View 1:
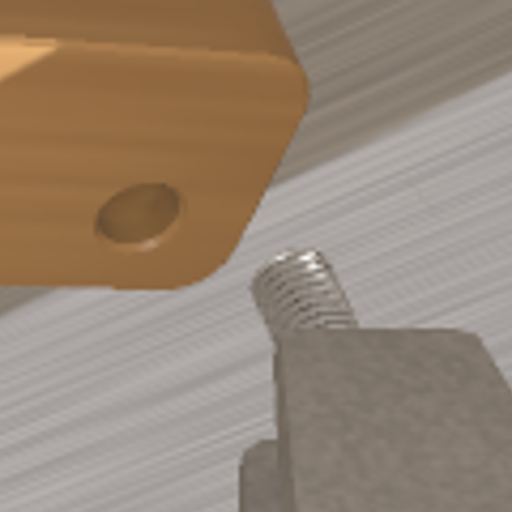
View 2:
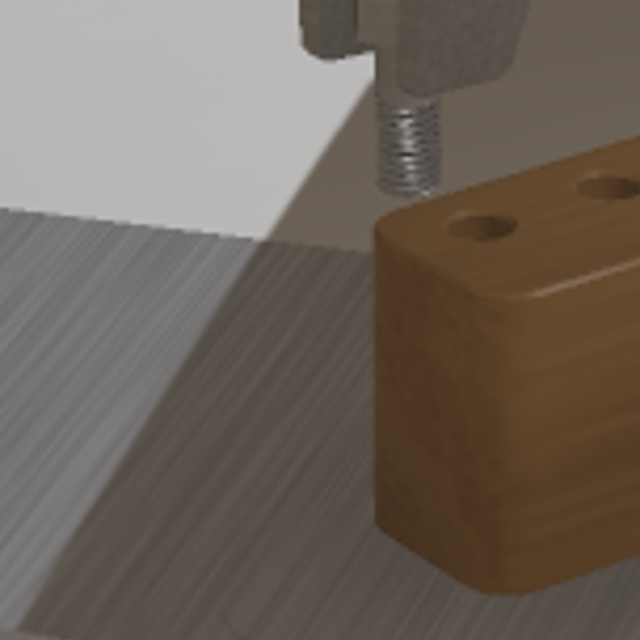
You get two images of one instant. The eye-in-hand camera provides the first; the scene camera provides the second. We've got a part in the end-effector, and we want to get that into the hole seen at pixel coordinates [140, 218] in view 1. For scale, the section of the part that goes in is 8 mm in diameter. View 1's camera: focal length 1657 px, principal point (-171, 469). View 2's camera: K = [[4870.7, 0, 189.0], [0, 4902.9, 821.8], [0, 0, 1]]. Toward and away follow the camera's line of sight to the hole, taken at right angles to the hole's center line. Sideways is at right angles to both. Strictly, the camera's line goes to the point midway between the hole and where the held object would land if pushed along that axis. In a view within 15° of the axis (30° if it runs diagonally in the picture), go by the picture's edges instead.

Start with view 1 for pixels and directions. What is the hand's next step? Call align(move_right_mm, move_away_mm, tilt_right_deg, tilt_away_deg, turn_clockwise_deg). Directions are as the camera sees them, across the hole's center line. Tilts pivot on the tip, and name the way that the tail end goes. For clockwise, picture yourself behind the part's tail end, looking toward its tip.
align(-11.2, -5.5, -2, 0, 0)
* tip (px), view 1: (288, 276)
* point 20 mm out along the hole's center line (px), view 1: (193, 369)
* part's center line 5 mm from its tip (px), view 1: (305, 312)
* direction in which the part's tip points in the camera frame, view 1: [-0.16, -0.77, 0.62]
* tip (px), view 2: (408, 185)
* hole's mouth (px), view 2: (479, 224)
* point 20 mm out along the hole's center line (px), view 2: (481, 74)
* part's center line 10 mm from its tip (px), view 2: (407, 109)
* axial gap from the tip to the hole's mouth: 0.0092 m
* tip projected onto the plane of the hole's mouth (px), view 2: (408, 254)
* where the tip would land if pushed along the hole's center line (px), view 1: (261, 210)
